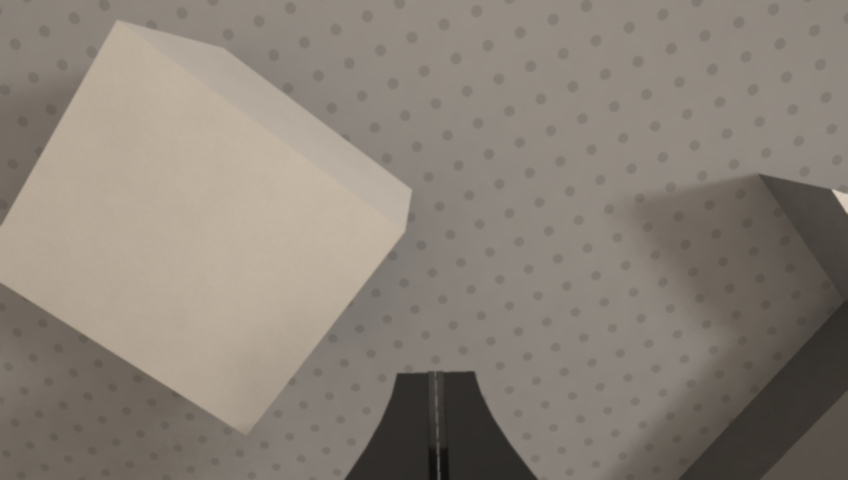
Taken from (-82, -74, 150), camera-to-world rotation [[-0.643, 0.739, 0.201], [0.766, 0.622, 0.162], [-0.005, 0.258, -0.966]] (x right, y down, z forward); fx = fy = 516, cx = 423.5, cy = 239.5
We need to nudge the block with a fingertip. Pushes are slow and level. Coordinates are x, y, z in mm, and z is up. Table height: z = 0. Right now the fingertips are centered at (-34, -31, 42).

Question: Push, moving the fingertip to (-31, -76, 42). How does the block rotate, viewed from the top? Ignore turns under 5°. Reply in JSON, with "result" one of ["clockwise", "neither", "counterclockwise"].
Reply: {"result": "neither"}

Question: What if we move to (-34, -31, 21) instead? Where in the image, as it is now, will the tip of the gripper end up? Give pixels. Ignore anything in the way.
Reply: (434, 347)

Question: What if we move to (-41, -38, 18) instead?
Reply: (429, 308)

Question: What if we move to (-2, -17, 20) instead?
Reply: (398, 449)

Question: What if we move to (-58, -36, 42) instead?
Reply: (487, 303)
